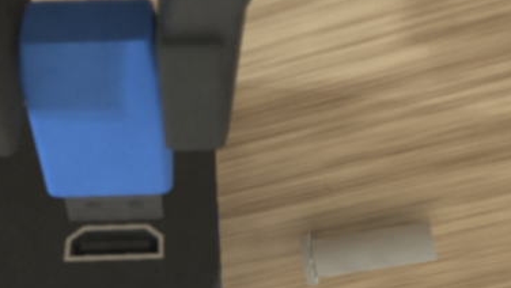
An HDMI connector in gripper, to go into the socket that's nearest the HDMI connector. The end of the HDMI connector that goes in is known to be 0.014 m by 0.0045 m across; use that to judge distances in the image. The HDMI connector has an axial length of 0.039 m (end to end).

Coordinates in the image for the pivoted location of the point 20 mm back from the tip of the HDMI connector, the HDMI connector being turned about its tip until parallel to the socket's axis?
[103, 122]
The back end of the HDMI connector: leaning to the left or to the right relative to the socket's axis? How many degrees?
0°
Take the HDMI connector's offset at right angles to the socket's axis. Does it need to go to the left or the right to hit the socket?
left
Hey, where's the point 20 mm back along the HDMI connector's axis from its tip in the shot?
[103, 122]
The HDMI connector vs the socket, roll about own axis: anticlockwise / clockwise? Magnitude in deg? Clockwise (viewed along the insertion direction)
0°
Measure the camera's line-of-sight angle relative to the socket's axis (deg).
33
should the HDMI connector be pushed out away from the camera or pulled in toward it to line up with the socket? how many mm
pushed out away from the camera, 1.5 mm
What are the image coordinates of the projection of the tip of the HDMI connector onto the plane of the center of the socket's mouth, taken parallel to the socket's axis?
[124, 248]
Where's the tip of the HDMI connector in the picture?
[117, 207]
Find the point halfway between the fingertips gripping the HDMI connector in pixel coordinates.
[97, 84]
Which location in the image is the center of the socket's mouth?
[114, 242]
